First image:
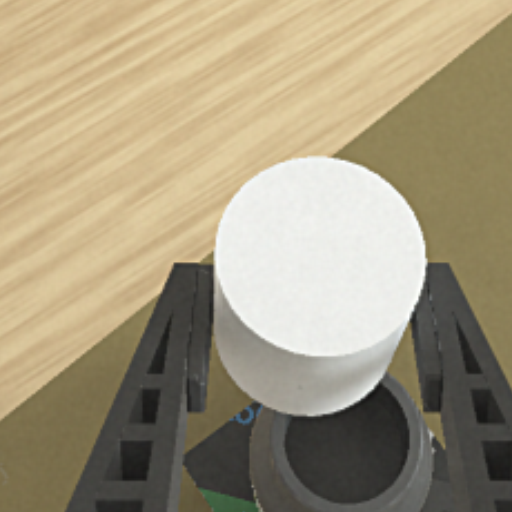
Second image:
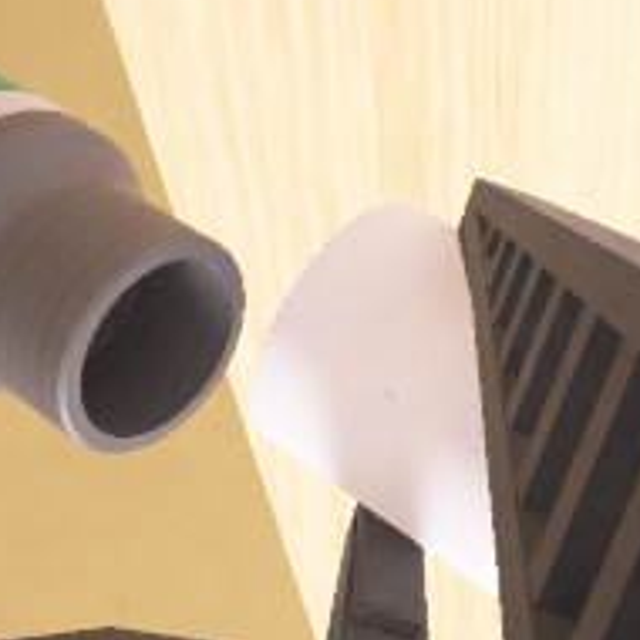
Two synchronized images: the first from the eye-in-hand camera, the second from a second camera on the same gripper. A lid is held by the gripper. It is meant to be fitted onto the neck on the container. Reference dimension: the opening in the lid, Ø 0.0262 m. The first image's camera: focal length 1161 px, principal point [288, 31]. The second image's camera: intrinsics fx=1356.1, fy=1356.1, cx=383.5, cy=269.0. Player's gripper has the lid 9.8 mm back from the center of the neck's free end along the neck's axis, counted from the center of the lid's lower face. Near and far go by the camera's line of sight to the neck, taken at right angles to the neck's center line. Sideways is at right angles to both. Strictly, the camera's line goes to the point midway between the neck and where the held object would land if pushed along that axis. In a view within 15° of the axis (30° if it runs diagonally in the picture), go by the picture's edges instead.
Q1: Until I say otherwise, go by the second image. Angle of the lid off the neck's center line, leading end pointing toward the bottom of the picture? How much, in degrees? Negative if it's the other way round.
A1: -1

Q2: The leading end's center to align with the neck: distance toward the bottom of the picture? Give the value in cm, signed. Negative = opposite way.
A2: 1.27

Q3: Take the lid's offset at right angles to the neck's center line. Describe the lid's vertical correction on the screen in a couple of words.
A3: Move it down

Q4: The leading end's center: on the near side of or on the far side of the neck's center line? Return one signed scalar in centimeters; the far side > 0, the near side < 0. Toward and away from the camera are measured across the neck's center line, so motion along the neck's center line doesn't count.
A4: 1.21

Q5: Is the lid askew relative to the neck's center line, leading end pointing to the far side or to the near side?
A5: Near side

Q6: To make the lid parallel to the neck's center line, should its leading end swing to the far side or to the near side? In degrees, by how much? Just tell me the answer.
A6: 7° to the far side
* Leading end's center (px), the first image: [305, 323]
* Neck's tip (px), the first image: [346, 436]
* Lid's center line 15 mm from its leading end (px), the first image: [312, 289]
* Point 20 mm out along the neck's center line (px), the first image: [352, 415]
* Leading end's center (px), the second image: [344, 322]
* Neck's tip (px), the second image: [160, 349]
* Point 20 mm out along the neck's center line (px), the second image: [298, 441]
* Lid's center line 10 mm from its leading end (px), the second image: [417, 368]
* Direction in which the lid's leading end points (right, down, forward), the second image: [-0.78, -0.46, 0.43]
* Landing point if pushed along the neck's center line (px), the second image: [280, 285]
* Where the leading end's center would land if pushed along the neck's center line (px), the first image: [304, 336]

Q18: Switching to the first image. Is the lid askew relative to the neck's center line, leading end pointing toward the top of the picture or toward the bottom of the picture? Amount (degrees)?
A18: 6° down

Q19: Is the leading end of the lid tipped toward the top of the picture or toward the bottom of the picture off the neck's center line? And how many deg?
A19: 6° down
